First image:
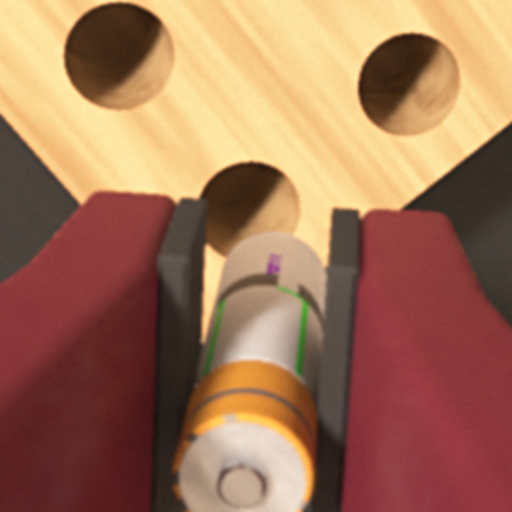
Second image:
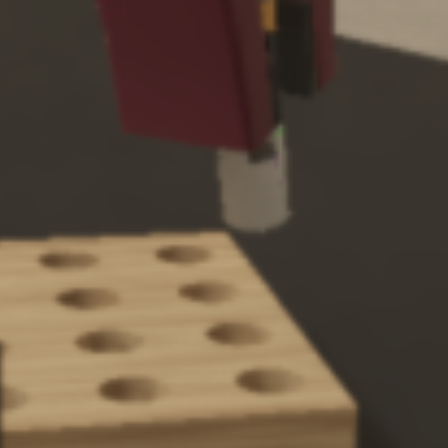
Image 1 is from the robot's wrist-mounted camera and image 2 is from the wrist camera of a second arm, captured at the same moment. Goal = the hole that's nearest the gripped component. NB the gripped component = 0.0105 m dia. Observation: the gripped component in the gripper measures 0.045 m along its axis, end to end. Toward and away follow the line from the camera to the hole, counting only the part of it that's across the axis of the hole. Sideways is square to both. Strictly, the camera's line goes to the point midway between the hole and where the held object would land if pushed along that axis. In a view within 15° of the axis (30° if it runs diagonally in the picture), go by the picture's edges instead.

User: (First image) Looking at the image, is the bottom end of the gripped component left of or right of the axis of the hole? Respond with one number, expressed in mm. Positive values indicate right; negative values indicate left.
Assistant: -0.9
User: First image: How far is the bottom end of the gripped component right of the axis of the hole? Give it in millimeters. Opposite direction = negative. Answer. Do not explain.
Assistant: -0.9
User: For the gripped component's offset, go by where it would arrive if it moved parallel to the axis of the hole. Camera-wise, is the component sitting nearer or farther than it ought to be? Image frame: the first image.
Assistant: nearer
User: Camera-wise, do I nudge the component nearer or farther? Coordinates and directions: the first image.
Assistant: farther
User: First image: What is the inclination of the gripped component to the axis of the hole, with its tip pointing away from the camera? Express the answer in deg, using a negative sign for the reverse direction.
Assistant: 5.8
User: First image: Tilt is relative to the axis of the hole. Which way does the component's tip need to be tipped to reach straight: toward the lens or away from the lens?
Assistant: Toward the lens, by 5.8°.
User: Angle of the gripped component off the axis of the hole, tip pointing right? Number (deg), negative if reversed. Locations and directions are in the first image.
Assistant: 11.4
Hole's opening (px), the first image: [248, 211]
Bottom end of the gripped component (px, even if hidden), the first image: [273, 281]
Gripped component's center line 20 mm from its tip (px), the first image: [261, 358]
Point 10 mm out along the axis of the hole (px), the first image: [262, 239]
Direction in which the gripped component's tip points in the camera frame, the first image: [0.01, -0.33, 0.94]
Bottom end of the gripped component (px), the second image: [256, 216]
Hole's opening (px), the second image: [269, 380]
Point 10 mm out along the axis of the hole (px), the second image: [271, 326]
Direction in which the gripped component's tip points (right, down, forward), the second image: [0.04, 0.82, 0.57]
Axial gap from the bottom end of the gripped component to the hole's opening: 29.5 mm
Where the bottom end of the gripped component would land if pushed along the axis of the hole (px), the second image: [252, 382]
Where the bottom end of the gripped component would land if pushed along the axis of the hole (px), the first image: [230, 193]
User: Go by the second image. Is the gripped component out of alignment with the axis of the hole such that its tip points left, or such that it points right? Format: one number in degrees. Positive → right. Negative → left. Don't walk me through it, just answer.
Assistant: 5.2
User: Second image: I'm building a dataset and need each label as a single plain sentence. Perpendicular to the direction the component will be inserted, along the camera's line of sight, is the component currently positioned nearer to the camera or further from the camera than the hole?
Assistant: It is positioned nearer to the camera.
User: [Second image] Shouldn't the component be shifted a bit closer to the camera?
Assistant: No
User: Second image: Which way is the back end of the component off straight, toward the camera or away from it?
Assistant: Toward the camera, by 11.7°.
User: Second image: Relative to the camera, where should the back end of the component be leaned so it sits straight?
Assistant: Away from the camera
